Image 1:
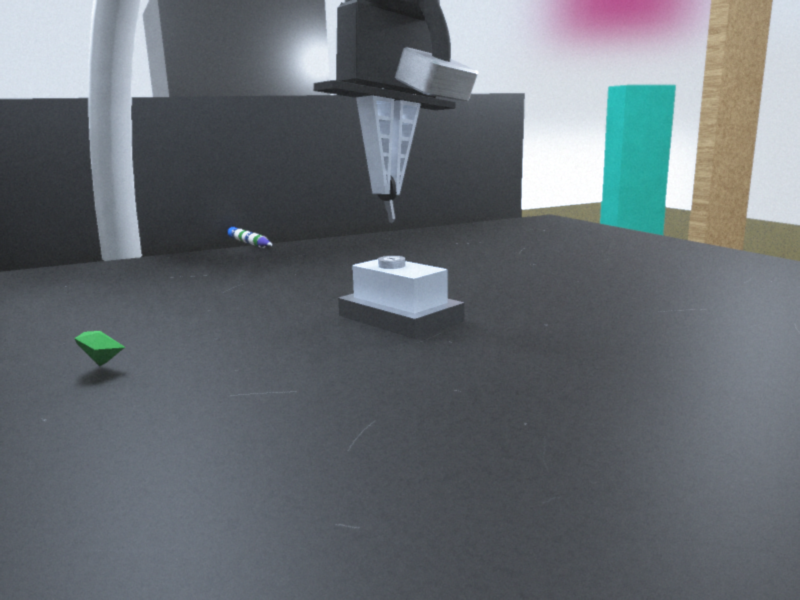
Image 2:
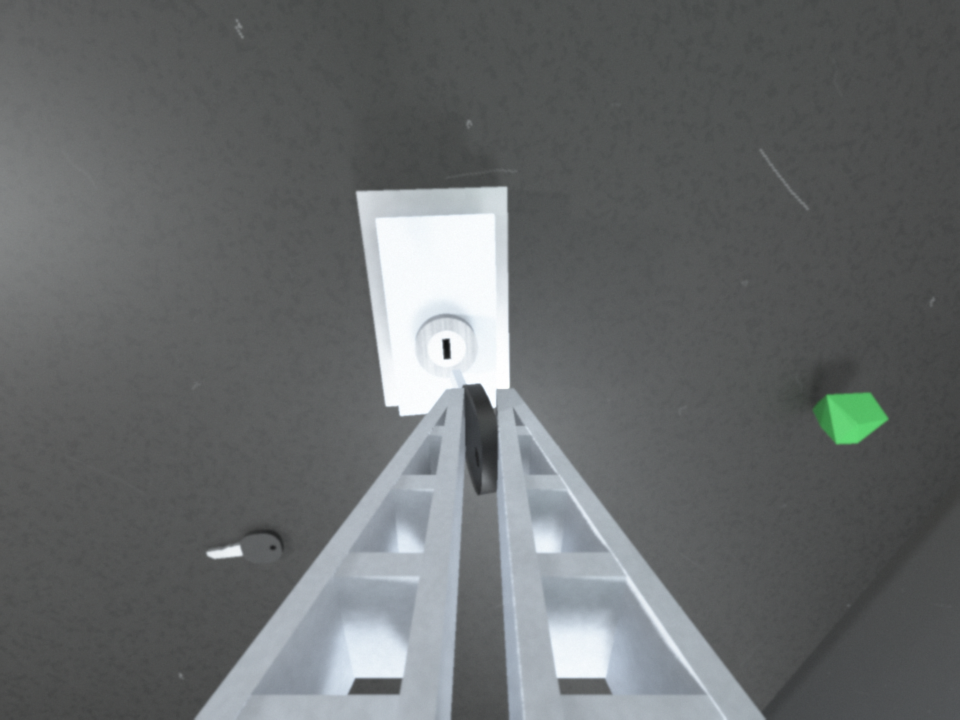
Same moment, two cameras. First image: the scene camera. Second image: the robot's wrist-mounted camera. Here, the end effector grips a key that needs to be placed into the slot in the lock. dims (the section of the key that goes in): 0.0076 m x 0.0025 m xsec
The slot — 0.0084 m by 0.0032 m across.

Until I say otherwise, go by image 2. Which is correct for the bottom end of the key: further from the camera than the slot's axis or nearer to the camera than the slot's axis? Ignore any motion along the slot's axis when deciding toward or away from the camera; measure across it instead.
Nearer
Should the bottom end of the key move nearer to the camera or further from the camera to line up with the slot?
Further
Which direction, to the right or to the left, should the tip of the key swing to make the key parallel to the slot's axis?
Right
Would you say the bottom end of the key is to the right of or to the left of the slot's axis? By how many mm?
1.3 mm right
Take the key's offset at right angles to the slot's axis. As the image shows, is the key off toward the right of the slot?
Yes
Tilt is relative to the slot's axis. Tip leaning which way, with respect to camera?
Toward the camera.
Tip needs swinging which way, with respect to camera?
Away from the camera.
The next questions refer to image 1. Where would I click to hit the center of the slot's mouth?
(391, 258)
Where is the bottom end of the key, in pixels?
(391, 222)
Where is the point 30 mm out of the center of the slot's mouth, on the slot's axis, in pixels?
(390, 223)
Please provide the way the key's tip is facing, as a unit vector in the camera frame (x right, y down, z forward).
[0.16, 0.94, 0.30]
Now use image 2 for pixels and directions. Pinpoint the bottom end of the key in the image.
(454, 377)
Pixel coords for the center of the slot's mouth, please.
(446, 349)
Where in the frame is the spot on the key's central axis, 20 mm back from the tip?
(469, 414)
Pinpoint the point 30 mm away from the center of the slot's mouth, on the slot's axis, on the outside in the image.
(450, 383)
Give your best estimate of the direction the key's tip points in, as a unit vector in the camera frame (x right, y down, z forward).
[-0.23, -0.40, 0.88]
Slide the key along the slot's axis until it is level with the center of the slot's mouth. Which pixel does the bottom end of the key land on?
(449, 342)
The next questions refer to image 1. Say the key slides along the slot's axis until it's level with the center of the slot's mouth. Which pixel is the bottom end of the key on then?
(392, 259)
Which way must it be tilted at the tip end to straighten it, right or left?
left
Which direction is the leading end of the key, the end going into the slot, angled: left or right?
right
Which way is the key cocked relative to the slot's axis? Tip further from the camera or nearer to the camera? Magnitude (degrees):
2 degrees further
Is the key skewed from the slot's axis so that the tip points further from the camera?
Yes
